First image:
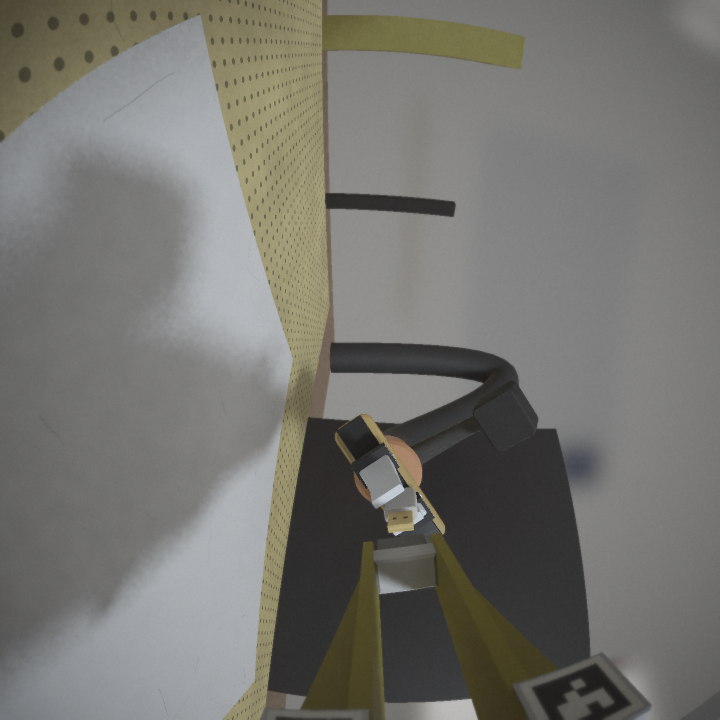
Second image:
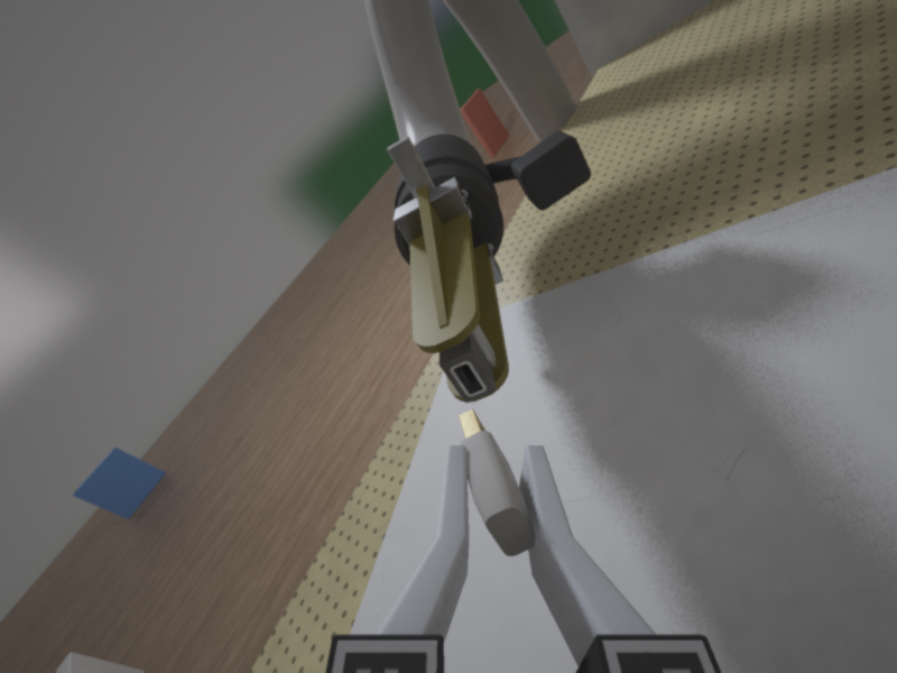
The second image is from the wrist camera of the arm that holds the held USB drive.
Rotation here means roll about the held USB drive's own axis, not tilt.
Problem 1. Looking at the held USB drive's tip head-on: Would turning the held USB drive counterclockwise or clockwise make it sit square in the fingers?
counterclockwise

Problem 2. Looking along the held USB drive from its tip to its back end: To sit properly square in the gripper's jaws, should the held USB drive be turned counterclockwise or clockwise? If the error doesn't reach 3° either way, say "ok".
counterclockwise

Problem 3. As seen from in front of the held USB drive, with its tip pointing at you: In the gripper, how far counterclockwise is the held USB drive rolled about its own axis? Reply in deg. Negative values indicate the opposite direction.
-26

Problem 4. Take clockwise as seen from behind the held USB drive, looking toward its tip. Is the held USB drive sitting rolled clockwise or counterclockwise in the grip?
counterclockwise
